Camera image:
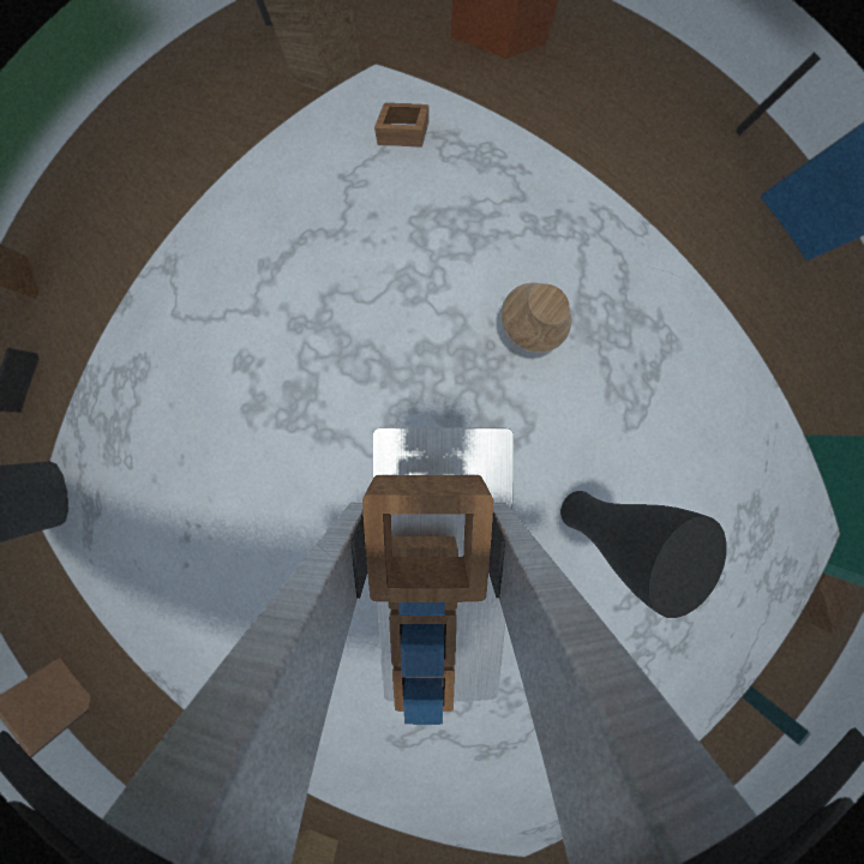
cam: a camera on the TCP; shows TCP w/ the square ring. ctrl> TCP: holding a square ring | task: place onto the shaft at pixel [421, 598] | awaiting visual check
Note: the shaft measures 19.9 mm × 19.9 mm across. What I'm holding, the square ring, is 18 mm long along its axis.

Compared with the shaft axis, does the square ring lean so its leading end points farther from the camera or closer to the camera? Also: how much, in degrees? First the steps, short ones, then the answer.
If it were straight, the square ring would be seen about 15° from end-on
It's seen about 25° from end-on
Its tail end leans 25 - 15 = 10° farther from the camera, so its leading end points closer to the camera
Final answer: 10 degrees closer
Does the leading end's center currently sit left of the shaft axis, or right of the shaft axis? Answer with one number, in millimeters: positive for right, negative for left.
+1.3
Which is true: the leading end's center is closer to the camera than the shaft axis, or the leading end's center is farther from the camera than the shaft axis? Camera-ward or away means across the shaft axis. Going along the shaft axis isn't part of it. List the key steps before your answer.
Leading end at [427, 525], shaft at [421, 598]
Gap along the axis ≈ 29.0 mm
Pushed straight on, it lands at [428, 506]
Its miss has a component of 92.5 px closer to the camera
Scale that way ≈ 2.26 px/mm
Offset = 92.5 / 2.26 = 40.9 mm
Final answer: Closer
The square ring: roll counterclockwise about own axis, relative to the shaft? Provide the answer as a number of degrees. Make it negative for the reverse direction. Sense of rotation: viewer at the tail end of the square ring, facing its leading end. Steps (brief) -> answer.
Across its leading end, its midline runs from [375, 524] to [480, 524]
Matched to the shaft, that would run from [375, 524] to [480, 524]
So it's rolled about 0°
Final answer: 0
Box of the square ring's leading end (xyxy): [372, 474, 483, 569]
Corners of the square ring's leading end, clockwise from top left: [372, 474], [483, 474], [478, 568], [378, 569]
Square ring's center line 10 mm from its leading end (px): [428, 539]
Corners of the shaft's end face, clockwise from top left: [402, 581], [440, 581], [440, 613], [403, 613]
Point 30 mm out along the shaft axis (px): [420, 635]
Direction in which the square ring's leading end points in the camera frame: [-0.01, -0.16, 0.99]
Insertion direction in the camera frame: [-0.01, 0.00, 1.00]
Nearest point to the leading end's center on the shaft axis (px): [420, 634]
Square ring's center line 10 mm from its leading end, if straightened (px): [427, 534]
